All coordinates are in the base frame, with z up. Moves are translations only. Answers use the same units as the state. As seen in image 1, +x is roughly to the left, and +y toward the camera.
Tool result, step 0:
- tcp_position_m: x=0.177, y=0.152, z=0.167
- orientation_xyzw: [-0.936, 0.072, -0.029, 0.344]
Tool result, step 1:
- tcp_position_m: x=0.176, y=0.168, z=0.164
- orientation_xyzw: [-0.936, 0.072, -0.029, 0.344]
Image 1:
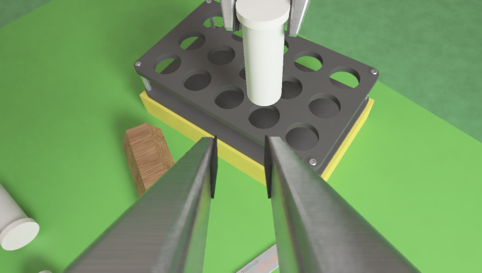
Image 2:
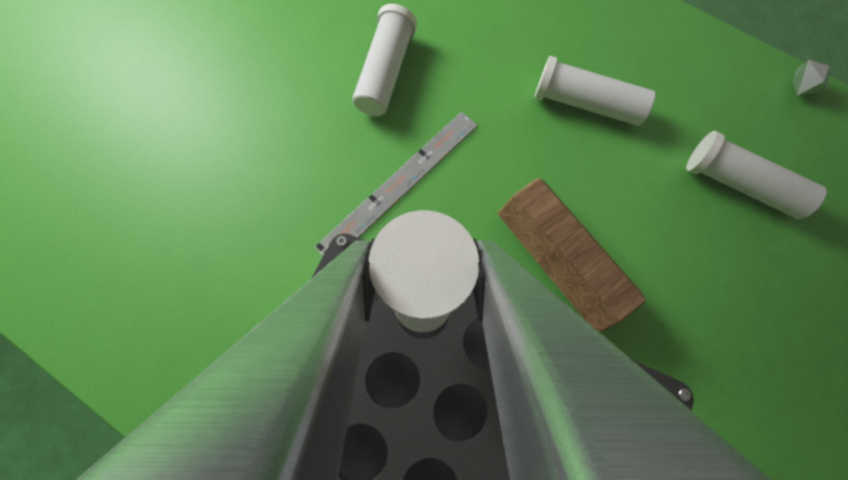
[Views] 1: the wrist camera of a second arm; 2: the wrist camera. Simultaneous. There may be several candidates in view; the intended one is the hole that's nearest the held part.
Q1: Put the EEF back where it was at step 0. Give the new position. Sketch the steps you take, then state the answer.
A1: Now at x=0.176, y=0.168, z=0.164
Move by x=0.001, y=-0.016, z=0.003
x: 0.176 + 0.001 = 0.177
y: 0.168 - 0.016 = 0.152
z: 0.164 + 0.003 = 0.167
Answer: x=0.177, y=0.152, z=0.167
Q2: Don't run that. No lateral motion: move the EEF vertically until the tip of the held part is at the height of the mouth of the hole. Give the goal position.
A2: x=0.176, y=0.168, z=0.135
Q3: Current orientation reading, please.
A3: [-0.936, 0.072, -0.029, 0.344]
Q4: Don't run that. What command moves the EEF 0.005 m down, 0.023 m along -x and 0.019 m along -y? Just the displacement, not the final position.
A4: x=-0.023, y=-0.019, z=-0.005
